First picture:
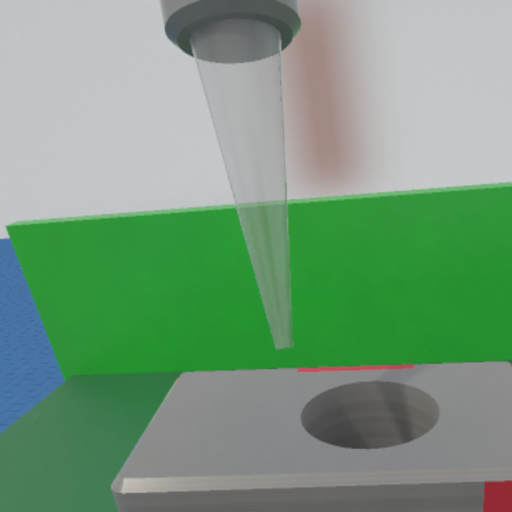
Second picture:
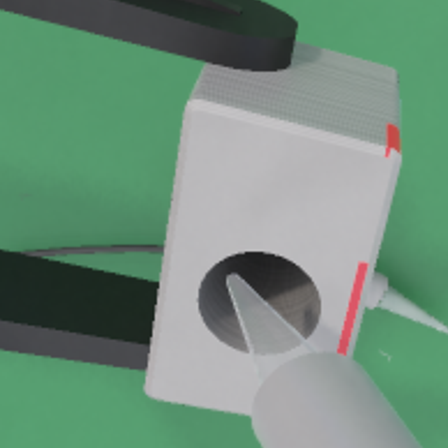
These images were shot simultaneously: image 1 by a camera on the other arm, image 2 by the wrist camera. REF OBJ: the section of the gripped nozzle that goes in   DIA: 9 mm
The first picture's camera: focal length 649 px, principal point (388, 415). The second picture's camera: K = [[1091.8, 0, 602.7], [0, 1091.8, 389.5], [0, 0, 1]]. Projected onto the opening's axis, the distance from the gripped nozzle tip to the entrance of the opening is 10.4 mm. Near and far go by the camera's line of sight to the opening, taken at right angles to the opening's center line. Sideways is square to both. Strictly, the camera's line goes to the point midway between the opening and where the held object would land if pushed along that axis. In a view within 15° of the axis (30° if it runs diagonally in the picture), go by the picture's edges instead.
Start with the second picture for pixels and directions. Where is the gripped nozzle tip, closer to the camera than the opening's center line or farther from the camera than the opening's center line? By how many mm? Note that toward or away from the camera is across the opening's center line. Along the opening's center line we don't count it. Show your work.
The second picture: tip at (233, 280), opening at (260, 304)
The first picture: tip at (284, 348), opening at (370, 412)
Let g be the gap along the axis, d the offset away from the second picture's camera, and s the offset to the right in the second picture
s ≈ -4.1 mm
In the second picture it looks -2.4 mm out along the axis: 0.5 g + 0.87 d + 0.02 s = -2.4
In the first picture it looks 7.4 mm out along the axis: 0.88 g - 0.03 d + 0.48 s = 7.4
Solving: g = 10.4 mm, d = -8.6 mm
So: 8.6 mm closer
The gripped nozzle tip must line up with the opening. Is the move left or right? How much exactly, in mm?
4.1 mm right
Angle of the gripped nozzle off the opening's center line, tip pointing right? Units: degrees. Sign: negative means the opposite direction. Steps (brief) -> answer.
Tip at (233, 280)
30 mm back along its center line: (307, 396)
If it were straight, that would be at (200, 411)
The difference has a component of 101.1 px right
At about 9.61 px/mm, that's 101.1 / 9.61 = 10.5 mm
Its tail end leans asin(10.5 / 30) = 20° that way, so its tip points left
So: -20
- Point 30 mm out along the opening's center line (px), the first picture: (356, 145)
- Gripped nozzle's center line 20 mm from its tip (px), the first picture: (254, 155)
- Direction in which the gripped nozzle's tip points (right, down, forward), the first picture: [0.13, 0.98, 0.15]
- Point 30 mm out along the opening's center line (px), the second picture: (236, 426)
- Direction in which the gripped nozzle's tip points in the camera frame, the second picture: [-0.51, -0.50, 0.70]
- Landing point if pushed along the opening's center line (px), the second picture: (241, 244)
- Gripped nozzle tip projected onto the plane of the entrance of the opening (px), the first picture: (294, 430)
